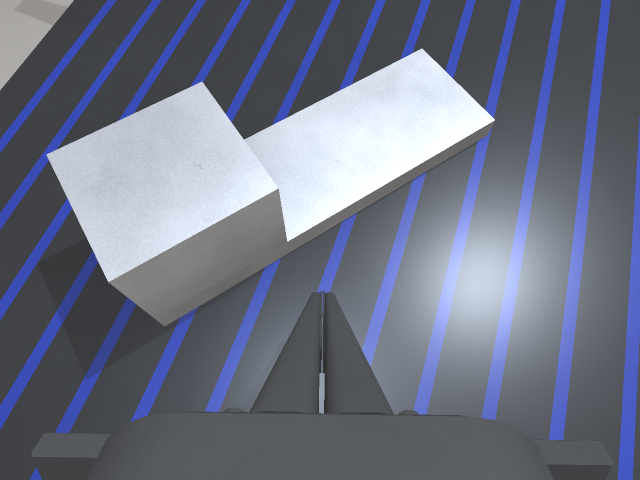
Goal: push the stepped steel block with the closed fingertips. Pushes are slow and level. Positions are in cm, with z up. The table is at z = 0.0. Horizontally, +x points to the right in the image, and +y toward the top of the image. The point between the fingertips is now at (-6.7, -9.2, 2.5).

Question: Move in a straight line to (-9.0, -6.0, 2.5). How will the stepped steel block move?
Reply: It slides along with almost no turn.
